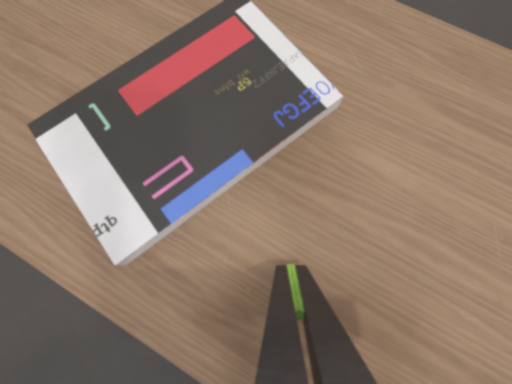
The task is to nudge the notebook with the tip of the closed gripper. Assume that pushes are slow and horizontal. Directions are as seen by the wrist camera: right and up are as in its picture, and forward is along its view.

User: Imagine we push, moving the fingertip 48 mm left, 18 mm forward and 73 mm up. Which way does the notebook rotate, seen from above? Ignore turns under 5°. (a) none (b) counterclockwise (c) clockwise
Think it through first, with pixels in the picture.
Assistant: The push goes from (290, 268) to (201, 133).
In the picture, it goes mostly up.
The center of mass is at (188, 116).
The push's line passes through the center of mass.
Pushing up, through the center of mass, slides it with almost no turn.
Answer: a

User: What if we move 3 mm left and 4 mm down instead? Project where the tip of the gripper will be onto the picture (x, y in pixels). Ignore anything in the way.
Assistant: (283, 277)

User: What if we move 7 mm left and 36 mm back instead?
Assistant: (283, 296)

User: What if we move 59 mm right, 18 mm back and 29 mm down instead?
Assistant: (429, 345)
